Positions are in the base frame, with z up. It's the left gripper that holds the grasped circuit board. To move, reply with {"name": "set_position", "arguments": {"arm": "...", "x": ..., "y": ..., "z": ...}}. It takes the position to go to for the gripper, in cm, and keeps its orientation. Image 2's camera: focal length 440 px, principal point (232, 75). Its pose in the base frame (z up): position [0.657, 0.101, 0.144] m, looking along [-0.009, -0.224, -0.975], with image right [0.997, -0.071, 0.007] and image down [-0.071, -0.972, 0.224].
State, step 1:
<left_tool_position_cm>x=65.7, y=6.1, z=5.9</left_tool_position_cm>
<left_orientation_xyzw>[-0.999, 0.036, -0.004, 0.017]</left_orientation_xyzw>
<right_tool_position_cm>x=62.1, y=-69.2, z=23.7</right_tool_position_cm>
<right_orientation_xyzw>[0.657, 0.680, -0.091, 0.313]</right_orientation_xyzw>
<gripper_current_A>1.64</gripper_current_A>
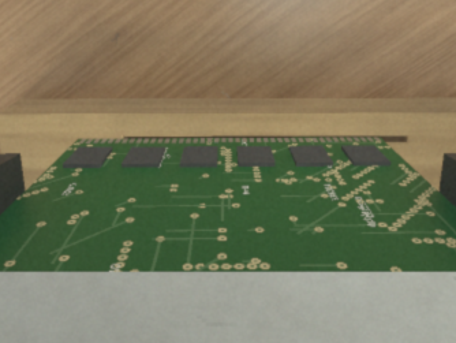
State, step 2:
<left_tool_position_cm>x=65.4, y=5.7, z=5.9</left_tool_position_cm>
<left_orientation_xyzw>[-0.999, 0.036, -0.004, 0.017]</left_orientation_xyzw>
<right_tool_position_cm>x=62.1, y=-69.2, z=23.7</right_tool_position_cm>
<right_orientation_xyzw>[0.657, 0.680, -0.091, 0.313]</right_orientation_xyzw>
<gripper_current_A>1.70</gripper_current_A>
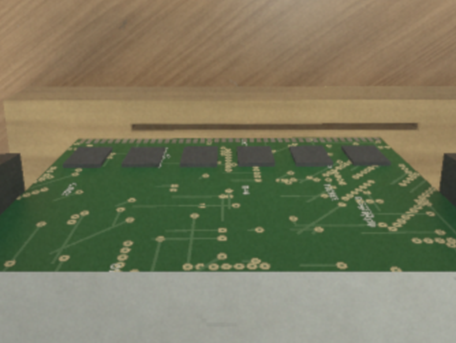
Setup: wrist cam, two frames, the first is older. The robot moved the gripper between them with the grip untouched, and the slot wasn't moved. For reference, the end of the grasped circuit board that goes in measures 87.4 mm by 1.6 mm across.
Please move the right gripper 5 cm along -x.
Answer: {"name": "set_position", "arguments": {"arm": "right", "x": 57.1, "y": -69.2, "z": 23.7}}
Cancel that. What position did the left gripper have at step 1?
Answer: x=65.7, y=6.1, z=5.9
